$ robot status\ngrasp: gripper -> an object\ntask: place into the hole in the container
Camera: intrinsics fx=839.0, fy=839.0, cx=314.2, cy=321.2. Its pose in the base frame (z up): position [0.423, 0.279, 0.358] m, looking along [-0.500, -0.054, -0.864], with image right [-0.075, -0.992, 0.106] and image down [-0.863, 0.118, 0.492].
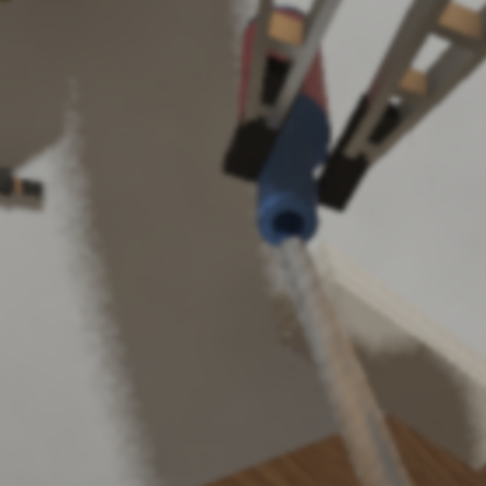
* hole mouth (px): (288, 225)
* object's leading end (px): (292, 252)
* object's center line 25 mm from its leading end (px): (317, 315)
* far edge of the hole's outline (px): (289, 239)
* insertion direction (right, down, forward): [-0.04, -0.66, 0.75]
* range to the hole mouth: 21.0 cm
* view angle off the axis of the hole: 35 degrees
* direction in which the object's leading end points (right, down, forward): [-0.24, -0.61, 0.75]
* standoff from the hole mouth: 9.9 mm
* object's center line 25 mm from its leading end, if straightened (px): (295, 320)
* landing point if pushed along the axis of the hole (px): (291, 229)
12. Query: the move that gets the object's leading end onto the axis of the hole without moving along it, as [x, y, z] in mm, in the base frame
[1.2, 0.6, 0.2]
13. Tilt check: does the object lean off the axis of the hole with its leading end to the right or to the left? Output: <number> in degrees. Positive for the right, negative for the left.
-12
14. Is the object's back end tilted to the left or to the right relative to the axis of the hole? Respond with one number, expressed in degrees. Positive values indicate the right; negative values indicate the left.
12
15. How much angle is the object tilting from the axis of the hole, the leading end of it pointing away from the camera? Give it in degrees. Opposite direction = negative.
2
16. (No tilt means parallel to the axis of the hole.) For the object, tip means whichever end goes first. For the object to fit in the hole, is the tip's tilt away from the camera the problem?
Yes
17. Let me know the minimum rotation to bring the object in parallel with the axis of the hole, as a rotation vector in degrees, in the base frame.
[-11, -1, -2]
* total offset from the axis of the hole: 1.4 mm
